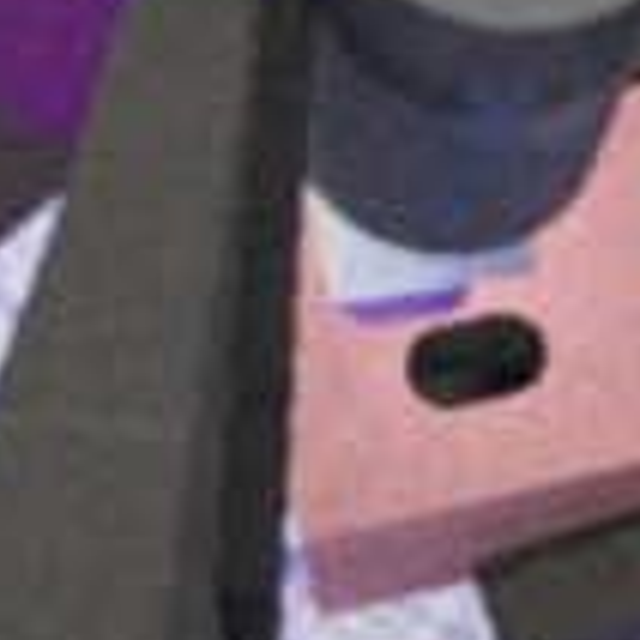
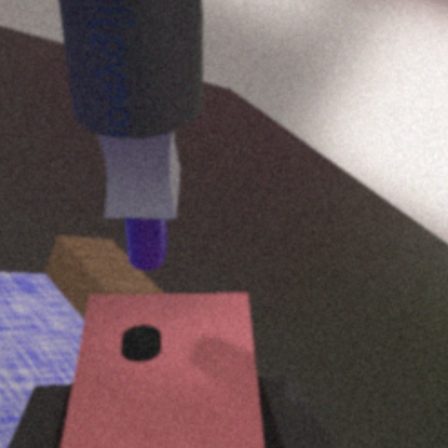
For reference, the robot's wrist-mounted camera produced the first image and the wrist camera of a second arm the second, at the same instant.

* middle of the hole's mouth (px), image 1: (476, 359)
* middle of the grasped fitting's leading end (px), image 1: (401, 284)
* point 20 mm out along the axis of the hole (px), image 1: (476, 218)
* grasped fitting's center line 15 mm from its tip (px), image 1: (436, 158)
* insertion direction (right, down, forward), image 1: [0.01, 0.49, 0.87]
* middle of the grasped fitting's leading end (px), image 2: (147, 252)
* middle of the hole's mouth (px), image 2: (141, 342)
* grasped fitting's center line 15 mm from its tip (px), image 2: (140, 138)
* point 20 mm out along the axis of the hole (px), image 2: (132, 194)
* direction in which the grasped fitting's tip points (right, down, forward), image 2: [0.03, 0.68, 0.73]
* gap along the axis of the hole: 10.8 mm
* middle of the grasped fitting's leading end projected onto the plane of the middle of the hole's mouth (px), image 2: (151, 326)
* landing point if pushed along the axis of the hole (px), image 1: (406, 355)
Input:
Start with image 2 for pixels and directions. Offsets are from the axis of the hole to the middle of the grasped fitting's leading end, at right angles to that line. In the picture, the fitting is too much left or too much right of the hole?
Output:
Too much right
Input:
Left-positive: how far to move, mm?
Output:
1.5 mm
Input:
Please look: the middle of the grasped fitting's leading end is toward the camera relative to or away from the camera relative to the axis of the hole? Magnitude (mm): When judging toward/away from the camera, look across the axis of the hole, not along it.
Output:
3.6 mm away
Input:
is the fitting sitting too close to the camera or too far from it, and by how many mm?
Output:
too far from the camera, 3.6 mm
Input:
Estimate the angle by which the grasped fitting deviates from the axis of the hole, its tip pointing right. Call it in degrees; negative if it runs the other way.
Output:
1
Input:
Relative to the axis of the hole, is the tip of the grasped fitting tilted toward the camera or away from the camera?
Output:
away
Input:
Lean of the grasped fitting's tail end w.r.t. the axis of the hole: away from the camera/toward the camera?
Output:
toward
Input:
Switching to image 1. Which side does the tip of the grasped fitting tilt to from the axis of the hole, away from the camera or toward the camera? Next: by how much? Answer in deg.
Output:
1° toward
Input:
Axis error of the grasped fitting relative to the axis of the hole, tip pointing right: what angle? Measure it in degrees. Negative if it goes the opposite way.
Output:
-8
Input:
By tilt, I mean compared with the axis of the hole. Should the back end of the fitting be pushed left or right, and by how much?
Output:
Left, 8°
